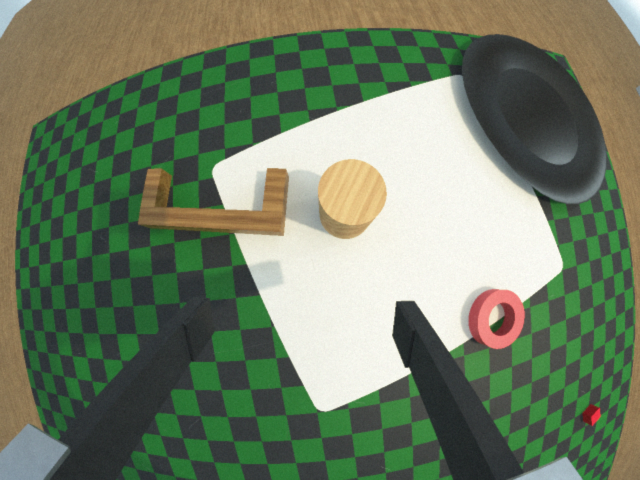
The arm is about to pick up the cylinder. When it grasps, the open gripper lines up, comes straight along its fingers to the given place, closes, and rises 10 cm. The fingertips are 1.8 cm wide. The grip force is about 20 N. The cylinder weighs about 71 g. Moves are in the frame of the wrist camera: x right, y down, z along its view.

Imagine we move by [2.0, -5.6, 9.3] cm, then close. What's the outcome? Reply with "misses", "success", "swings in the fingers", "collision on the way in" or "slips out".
success

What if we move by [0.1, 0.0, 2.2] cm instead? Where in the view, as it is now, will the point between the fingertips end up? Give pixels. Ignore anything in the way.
[306, 308]

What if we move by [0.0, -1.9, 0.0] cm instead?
[300, 277]

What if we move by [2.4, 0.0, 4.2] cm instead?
[345, 300]

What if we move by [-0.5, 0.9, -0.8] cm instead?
[288, 343]
